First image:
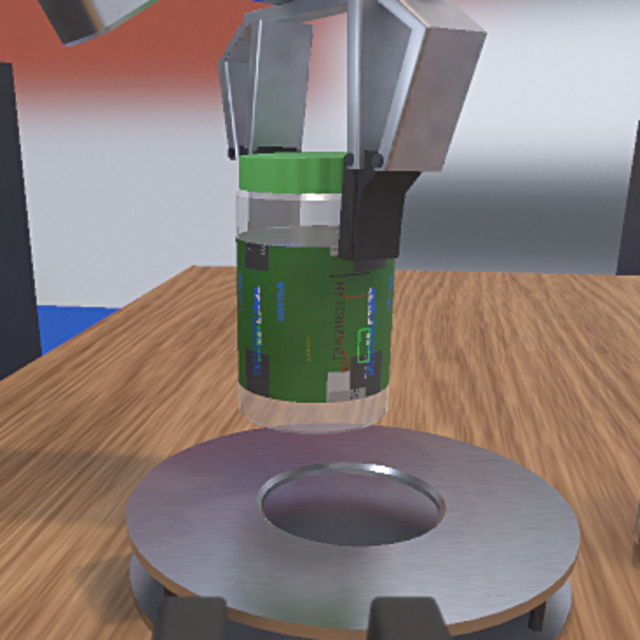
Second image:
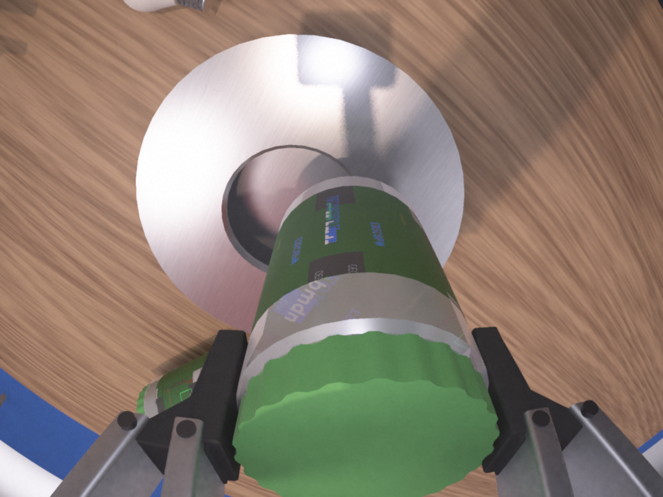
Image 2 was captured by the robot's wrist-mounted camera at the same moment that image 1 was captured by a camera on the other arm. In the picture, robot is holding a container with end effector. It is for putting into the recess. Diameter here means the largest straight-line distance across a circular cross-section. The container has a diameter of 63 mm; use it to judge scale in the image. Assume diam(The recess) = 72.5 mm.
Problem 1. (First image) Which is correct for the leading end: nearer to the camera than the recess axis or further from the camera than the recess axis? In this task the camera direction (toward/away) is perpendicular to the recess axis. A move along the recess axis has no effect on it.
Further
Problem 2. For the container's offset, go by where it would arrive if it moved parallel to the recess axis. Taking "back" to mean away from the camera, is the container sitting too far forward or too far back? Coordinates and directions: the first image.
too far back
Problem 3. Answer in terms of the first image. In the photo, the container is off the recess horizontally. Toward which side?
The left side
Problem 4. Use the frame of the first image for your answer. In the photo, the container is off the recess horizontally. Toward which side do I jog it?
The right side
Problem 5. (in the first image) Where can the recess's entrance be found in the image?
(349, 499)
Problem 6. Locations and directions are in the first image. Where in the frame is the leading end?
(312, 408)
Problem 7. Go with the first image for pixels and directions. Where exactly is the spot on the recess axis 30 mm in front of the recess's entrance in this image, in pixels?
(352, 431)
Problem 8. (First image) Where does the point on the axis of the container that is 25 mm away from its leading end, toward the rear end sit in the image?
(313, 352)
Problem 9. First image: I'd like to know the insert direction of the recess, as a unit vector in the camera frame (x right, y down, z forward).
[0.02, 0.94, 0.34]
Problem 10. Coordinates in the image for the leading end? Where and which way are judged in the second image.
(350, 243)
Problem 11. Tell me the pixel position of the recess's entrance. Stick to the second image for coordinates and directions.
(293, 217)
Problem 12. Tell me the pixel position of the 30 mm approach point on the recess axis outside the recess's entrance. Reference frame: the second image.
(286, 244)
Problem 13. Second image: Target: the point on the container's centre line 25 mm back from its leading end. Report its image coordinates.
(352, 274)
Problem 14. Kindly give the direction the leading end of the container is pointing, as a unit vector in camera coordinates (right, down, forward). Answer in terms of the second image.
[0.00, -0.48, 0.87]
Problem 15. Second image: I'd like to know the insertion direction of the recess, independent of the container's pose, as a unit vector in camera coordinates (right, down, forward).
[0.00, -0.48, 0.87]
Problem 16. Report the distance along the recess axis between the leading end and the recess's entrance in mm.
30.9 mm
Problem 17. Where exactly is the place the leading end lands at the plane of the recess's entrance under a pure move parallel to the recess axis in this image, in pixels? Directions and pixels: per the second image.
(347, 214)
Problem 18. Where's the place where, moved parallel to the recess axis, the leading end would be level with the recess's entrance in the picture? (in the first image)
(311, 475)
